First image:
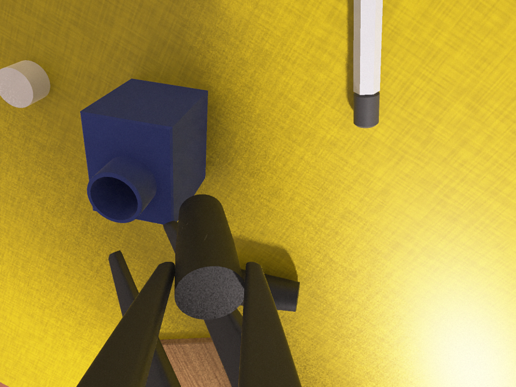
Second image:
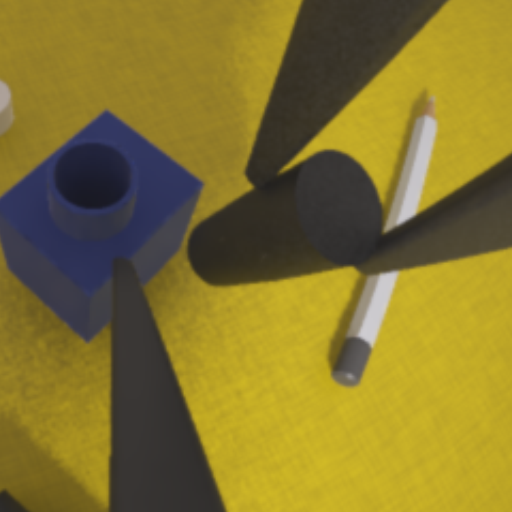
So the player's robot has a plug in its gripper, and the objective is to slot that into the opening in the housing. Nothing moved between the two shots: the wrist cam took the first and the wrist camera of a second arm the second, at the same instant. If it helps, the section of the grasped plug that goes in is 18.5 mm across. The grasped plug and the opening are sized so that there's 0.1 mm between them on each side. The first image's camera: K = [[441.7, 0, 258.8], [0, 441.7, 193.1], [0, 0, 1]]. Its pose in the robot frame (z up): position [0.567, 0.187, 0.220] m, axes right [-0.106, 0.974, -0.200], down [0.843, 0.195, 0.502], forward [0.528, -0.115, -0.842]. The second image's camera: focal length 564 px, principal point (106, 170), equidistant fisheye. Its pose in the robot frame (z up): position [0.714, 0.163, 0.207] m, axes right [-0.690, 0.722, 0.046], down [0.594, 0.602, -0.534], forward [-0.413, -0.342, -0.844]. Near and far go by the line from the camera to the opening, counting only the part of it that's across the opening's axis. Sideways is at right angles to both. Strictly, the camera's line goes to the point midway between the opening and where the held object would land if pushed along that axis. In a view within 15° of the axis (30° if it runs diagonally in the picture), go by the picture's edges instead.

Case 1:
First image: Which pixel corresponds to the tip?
(201, 213)

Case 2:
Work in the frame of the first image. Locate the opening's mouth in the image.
(113, 199)

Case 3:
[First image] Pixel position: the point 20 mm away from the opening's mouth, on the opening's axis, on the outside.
(85, 229)

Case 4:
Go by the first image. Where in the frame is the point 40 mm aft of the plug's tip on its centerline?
(210, 292)

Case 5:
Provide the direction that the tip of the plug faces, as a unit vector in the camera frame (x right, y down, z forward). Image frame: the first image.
[-0.17, -0.51, 0.84]

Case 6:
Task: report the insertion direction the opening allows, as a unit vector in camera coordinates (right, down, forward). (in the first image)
[0.20, -0.50, 0.84]

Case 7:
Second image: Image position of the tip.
(218, 251)

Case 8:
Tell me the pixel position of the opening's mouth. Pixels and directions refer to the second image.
(92, 174)

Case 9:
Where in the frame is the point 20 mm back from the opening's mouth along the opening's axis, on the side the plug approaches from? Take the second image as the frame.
(95, 124)

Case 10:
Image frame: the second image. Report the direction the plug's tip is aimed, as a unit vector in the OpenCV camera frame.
[-0.33, 0.30, 0.90]

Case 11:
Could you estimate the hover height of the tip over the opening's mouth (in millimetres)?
3.0 mm

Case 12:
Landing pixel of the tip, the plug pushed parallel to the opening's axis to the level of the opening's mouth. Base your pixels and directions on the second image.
(215, 257)

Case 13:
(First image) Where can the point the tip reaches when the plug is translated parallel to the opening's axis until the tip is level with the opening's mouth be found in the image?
(203, 208)

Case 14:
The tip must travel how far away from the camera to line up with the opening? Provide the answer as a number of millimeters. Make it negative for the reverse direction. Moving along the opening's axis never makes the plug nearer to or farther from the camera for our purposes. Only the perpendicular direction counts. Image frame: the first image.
20.9

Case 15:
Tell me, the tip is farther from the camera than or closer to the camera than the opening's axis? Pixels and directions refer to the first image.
Closer

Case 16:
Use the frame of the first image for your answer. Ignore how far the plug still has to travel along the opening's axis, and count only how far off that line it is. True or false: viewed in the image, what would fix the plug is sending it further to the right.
False

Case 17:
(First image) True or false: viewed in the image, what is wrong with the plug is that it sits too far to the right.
True

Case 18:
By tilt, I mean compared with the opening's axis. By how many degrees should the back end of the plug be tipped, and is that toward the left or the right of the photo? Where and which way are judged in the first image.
17°, toward the left.

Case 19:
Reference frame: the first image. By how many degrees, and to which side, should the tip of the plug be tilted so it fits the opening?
17° to the right

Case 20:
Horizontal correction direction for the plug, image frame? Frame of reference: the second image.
left

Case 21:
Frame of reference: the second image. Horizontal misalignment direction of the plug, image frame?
right

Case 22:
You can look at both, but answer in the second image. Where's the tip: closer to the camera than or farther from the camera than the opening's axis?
Closer

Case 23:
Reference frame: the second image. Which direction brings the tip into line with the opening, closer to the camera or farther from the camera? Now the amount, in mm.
Farther, 13.4 mm

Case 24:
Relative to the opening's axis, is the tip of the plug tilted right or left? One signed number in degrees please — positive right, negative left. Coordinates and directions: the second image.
-20

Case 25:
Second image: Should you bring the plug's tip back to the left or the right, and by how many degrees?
The right, 20°
